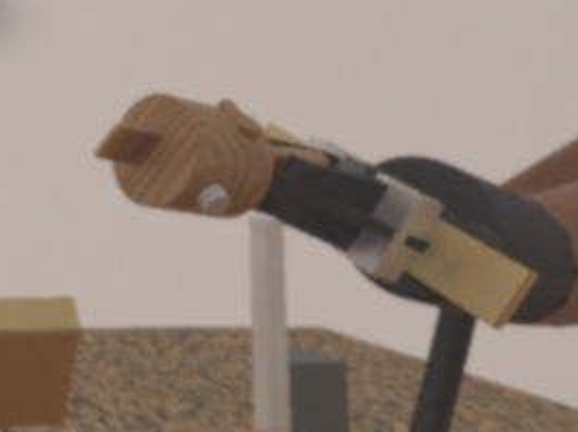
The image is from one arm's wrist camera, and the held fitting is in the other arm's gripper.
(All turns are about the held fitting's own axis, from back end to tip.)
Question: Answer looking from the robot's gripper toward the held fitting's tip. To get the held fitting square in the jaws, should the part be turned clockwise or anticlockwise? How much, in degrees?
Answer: 16° clockwise
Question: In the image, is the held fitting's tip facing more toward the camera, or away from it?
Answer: toward
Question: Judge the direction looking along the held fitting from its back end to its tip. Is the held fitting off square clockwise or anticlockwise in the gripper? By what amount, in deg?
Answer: 16° anticlockwise
